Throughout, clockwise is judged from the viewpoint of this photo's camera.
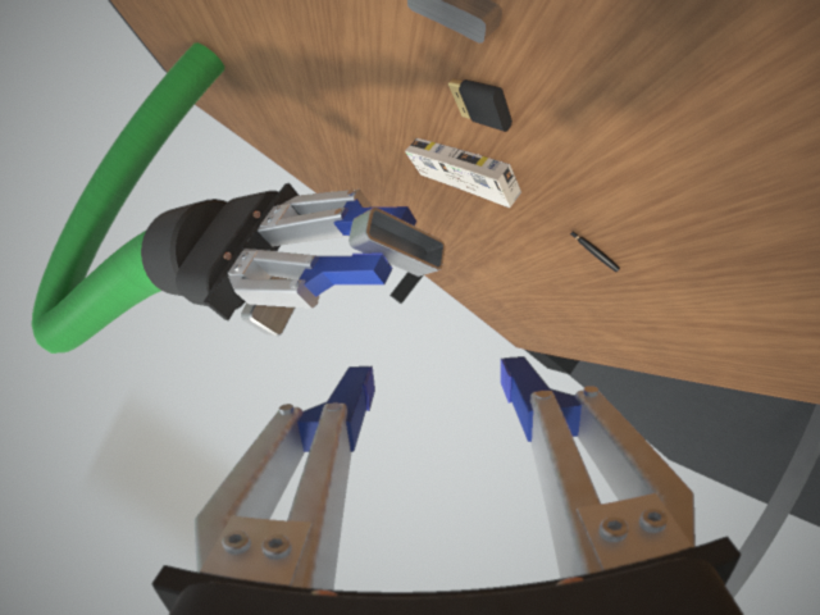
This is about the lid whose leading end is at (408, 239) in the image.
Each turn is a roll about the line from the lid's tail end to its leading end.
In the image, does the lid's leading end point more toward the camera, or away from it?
toward
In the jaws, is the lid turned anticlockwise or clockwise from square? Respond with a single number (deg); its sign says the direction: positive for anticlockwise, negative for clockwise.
17
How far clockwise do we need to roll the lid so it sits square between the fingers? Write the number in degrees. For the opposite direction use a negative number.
17
